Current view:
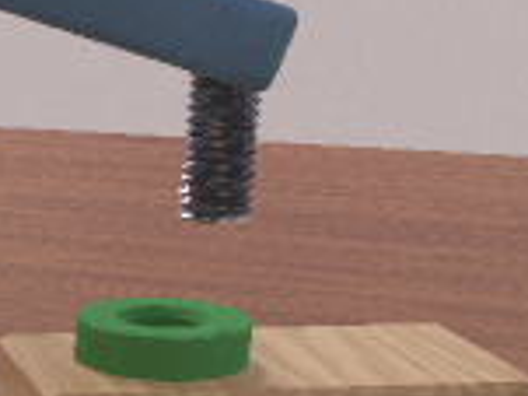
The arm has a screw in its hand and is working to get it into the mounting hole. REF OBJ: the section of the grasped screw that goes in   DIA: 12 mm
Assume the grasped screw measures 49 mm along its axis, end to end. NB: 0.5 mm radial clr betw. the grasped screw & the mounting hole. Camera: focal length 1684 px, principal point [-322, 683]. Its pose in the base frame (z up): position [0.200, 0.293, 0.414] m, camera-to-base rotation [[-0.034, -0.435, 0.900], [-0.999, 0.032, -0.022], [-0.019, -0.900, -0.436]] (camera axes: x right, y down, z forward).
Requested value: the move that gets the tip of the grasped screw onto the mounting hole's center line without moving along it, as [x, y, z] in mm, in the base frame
[-1.3, 7.3, 0.0]
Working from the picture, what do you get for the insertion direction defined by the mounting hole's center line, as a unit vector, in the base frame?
[0.00, 0.00, -1.00]
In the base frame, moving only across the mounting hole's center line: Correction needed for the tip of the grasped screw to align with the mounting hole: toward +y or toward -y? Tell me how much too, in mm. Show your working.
Move to the right ≈ -6.5 mm, along [-0.32, -0.95, 0.00]
Move away from the viewer ≈ -3.5 mm, along [0.95, -0.32, 0.00]
y: -6.5 × -0.95 + -3.5 × -0.32 = 7.3 mm
So: +y, 7.3 mm
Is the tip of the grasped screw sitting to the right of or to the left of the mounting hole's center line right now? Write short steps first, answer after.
Lower end at [215, 217], mounting hole at [164, 316]
Gap along the axis ≈ 16.2 mm
Pushed straight in, it lands at [203, 313]
Its miss has a component of 39.3 px to the right
Scale that way ≈ 6.06 px/mm
Offset = 39.3 / 6.06 = 6.5 mm
So: Right
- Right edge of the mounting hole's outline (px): [203, 318]
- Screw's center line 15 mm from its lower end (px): [222, 123]
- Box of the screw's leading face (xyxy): [179, 210, 251, 223]
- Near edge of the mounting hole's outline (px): [162, 325]
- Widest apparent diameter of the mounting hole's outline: 78 px
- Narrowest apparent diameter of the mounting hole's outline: 18 px
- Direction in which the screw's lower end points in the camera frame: [0.06, 0.90, 0.43]
